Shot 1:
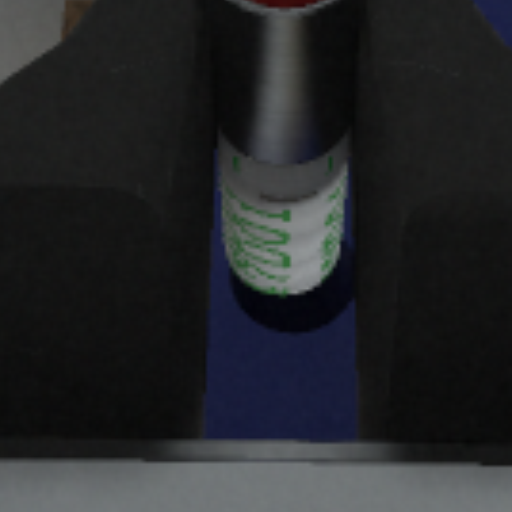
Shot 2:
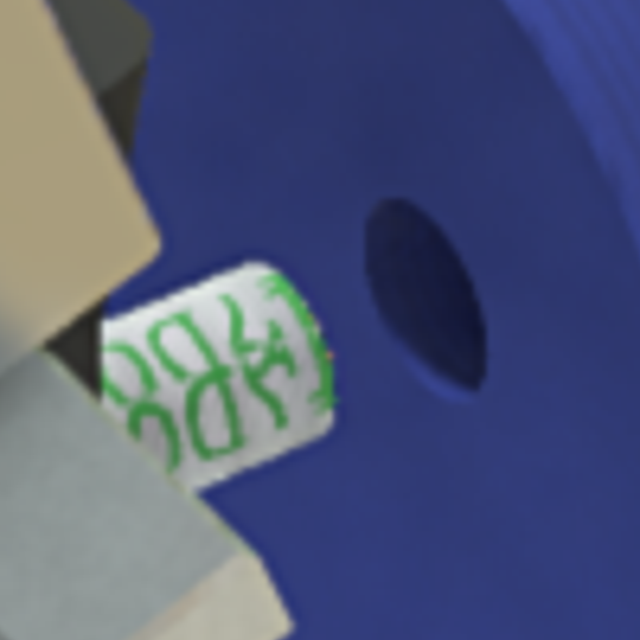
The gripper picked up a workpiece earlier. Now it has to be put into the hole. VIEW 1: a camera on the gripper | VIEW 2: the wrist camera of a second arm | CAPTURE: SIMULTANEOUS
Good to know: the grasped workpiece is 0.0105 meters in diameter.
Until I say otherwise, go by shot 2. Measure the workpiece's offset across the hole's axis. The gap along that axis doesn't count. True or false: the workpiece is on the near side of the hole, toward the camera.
True
